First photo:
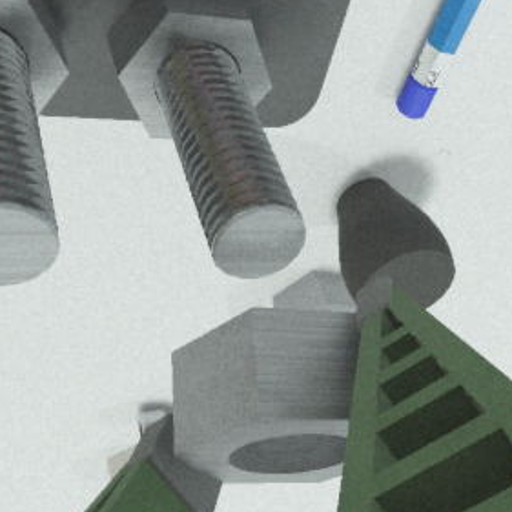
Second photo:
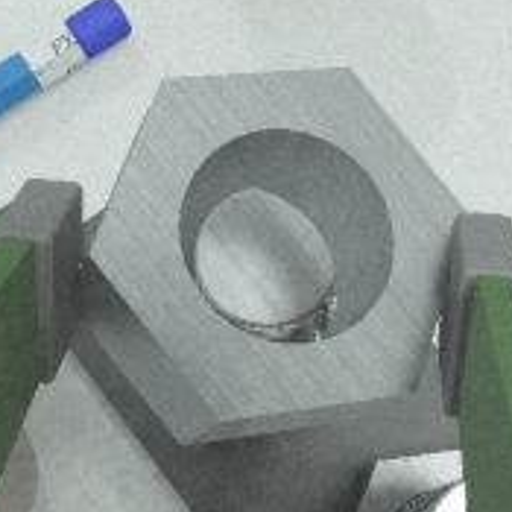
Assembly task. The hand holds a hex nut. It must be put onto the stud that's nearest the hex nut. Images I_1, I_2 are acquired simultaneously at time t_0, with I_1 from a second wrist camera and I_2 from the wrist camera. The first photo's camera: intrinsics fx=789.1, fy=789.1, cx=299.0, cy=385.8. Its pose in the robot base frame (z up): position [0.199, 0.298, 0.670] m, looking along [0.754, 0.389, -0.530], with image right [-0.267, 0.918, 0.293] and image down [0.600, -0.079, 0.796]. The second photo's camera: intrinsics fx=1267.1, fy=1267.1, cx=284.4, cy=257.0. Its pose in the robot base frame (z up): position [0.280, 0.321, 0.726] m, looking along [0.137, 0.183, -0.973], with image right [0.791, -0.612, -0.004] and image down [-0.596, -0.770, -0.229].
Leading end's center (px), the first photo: (285, 355)
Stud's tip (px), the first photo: (260, 246)
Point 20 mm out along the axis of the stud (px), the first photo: (289, 323)
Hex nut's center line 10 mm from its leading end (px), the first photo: (290, 412)
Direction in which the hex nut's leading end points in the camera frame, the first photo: [-0.09, -0.93, 0.37]
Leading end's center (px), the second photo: (242, 280)
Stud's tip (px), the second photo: (267, 255)
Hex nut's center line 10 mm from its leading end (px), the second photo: (268, 254)
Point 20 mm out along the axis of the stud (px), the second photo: (264, 215)
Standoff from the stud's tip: 33.4 mm
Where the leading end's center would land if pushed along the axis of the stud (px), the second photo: (252, 334)
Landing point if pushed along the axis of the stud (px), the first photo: (234, 214)
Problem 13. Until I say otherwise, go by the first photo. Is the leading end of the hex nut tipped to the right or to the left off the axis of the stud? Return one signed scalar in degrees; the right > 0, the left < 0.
14
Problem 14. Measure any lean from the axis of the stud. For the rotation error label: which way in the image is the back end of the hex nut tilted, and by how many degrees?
Left, 14°
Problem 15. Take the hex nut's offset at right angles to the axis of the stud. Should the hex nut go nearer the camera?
No
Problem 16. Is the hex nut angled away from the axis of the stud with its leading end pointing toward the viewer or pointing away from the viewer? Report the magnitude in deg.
10° toward
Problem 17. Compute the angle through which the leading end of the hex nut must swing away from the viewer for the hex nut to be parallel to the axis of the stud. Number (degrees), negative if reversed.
10
